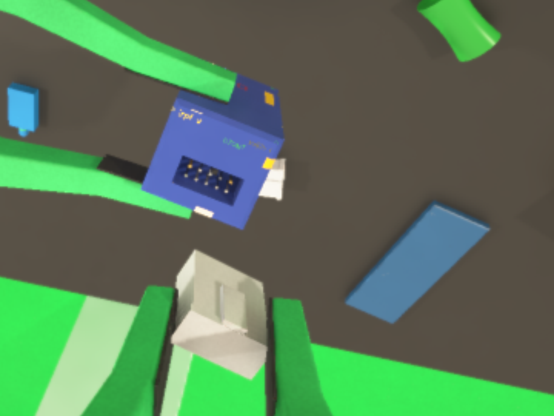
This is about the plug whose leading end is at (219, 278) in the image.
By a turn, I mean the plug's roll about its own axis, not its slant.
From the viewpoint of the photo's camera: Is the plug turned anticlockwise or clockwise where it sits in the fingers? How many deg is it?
27° clockwise

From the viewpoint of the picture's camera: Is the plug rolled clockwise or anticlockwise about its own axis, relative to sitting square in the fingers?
Clockwise

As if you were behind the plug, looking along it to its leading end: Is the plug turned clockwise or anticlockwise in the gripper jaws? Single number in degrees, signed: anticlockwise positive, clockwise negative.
-27
